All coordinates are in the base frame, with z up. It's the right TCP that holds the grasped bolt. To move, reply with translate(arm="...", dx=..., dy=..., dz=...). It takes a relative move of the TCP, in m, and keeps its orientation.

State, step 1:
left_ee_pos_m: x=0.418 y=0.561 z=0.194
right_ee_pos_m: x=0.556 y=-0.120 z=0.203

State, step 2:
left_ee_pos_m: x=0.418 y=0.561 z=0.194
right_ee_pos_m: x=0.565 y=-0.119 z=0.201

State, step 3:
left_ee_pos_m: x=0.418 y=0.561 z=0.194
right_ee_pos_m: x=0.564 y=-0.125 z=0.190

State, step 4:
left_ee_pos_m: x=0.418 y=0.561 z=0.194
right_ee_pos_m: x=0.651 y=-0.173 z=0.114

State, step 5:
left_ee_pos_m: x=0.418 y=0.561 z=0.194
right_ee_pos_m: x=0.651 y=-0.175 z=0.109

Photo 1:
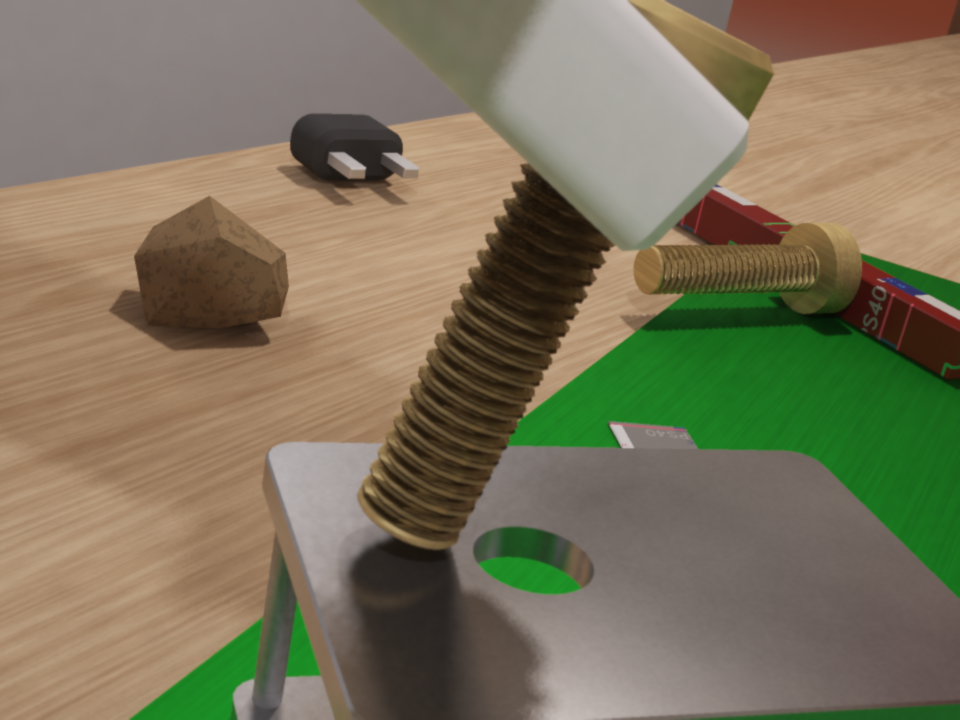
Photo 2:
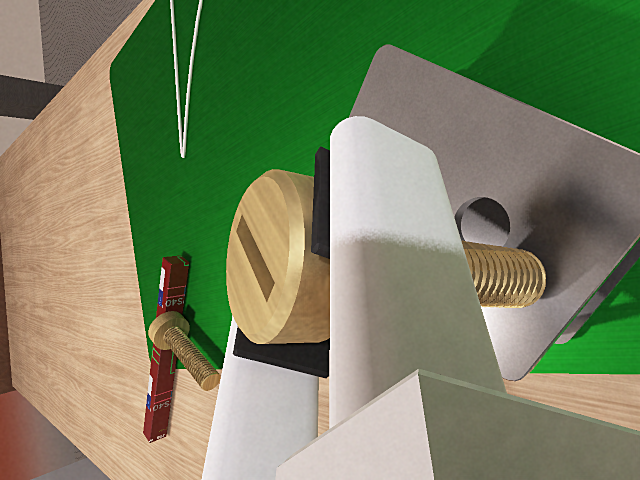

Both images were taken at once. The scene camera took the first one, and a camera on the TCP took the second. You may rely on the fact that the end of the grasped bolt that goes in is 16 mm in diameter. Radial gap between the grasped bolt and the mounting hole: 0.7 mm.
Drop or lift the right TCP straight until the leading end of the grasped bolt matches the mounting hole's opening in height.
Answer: translate(arm="right", dx=0.000, dy=0.000, dz=-0.004)
